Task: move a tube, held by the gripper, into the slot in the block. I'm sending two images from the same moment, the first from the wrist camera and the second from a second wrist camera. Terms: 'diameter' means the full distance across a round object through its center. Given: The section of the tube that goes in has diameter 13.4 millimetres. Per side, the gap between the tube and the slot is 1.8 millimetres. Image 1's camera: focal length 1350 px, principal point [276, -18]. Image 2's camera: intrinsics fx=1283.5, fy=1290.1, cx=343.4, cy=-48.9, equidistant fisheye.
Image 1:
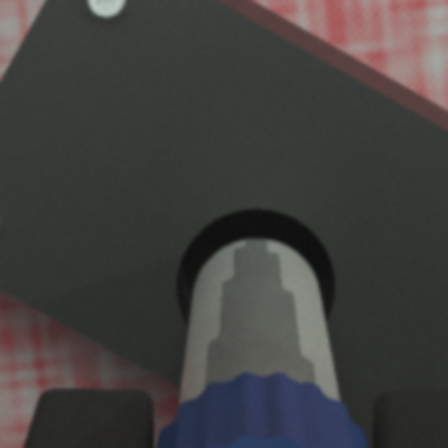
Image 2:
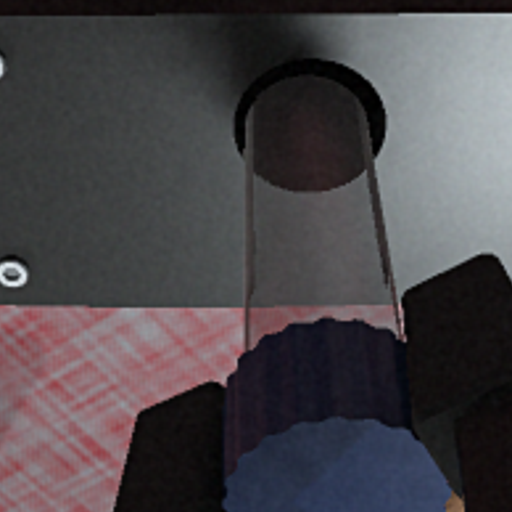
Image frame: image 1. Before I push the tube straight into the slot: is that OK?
Yes. It's lined up and straight, so slide it straight in.
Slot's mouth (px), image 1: [255, 286]
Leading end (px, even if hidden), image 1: [256, 298]
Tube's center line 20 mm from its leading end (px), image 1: [258, 364]
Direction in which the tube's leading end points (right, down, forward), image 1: [-0.02, -0.07, 1.00]
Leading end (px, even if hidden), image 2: [306, 126]
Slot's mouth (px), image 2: [310, 127]
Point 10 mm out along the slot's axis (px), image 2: [314, 174]
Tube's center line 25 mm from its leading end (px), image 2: [316, 258]
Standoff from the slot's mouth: 1 mm
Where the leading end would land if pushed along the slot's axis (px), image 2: [305, 121]
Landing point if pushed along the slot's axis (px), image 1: [256, 295]
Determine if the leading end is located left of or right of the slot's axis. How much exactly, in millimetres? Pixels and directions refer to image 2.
0 mm
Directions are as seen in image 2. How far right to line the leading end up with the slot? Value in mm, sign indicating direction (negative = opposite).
0
